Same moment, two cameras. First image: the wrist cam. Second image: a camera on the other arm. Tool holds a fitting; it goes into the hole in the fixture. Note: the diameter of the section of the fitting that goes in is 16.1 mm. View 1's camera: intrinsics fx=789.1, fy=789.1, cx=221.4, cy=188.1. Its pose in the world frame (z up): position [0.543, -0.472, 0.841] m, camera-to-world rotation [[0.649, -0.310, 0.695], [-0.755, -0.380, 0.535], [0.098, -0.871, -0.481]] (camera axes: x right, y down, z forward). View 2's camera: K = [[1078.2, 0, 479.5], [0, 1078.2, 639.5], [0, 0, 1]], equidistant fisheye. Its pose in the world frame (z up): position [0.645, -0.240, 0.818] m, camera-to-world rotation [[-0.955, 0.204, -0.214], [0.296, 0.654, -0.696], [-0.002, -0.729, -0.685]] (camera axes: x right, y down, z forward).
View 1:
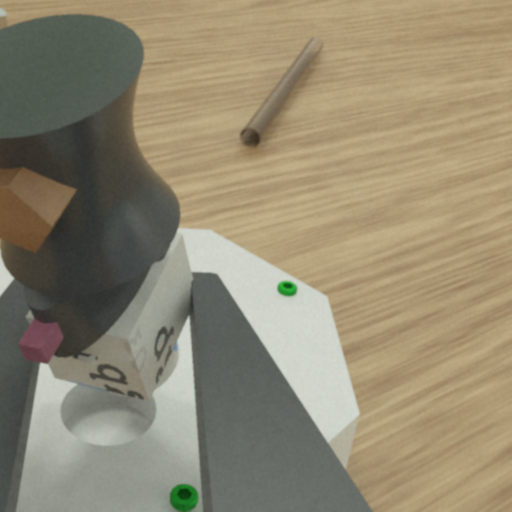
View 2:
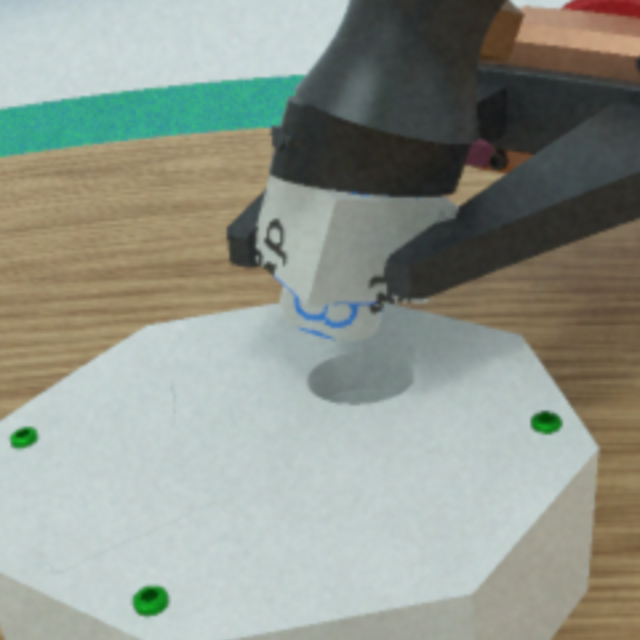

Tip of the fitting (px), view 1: x=136, y=360
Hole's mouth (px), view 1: x=108, y=408
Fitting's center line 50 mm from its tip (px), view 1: x=64, y=149
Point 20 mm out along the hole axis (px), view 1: x=112, y=323
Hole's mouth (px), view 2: x=361, y=377
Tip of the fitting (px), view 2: x=327, y=318
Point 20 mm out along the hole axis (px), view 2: x=353, y=264
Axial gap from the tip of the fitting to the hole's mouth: 10.5 mm
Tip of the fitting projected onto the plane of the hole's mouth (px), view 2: x=332, y=375
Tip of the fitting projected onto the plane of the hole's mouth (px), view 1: x=133, y=402

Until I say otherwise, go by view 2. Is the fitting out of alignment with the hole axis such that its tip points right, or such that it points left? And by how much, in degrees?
Left, 18°

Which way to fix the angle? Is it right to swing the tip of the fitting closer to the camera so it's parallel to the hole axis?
No

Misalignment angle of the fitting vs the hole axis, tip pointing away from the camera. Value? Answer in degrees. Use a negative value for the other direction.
-2

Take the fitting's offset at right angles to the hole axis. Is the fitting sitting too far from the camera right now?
Yes

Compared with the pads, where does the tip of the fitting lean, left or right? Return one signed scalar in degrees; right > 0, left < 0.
-14
